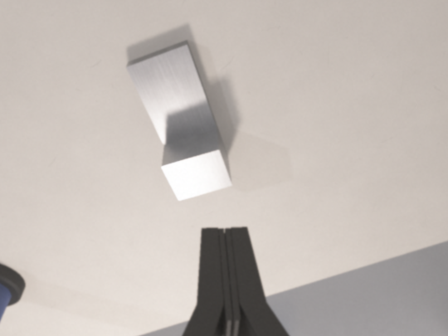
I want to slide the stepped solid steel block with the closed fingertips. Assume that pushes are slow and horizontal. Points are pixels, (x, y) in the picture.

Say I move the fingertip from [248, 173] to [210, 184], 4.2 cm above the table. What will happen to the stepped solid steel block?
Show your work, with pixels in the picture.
In the picture, it goes mostly left.
The center of mass is at [190, 141]. Projected to the push's height, it's at [190, 156].
The push's line passes below the center of mass.
Pushing left, below the center of mass, turns it clockwise.
Answer: It slides, and turns clockwise by about 20° (seen from above).
